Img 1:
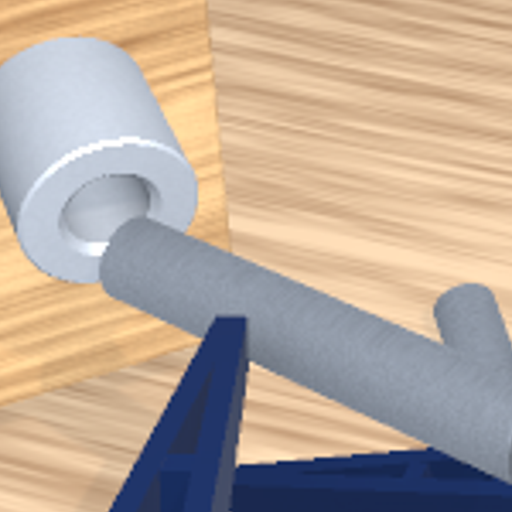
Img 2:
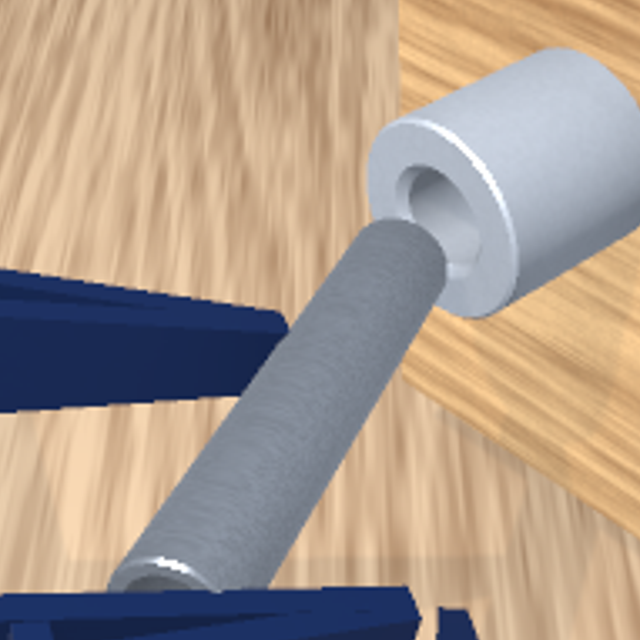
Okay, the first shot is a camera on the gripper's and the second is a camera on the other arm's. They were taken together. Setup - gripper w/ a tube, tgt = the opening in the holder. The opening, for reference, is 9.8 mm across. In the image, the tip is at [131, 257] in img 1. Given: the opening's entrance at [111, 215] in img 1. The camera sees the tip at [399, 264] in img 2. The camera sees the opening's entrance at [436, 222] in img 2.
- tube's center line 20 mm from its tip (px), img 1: [269, 319]
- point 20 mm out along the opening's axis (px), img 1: [166, 336]
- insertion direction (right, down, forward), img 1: [-0.43, -0.60, 0.67]
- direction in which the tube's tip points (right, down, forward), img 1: [-0.82, -0.29, 0.50]
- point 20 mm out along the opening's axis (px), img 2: [274, 309]
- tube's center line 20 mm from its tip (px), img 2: [329, 371]
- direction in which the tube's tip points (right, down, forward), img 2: [0.27, -0.55, 0.79]
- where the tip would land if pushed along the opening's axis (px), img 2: [439, 242]
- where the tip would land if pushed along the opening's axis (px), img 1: [117, 227]

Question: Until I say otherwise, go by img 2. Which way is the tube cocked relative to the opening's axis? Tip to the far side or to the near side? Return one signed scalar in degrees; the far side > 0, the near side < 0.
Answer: 27.3

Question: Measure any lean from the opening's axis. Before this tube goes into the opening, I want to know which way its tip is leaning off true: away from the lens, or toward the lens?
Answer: Away from the lens

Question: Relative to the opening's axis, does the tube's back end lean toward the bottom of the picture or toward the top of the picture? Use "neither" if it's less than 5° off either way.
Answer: down

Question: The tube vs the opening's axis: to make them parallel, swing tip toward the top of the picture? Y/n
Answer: no

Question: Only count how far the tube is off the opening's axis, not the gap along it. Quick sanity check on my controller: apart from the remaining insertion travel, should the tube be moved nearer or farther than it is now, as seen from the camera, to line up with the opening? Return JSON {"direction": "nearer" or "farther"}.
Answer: {"direction": "nearer"}

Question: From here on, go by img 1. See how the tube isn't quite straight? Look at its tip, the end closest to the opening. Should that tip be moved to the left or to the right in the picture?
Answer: Right
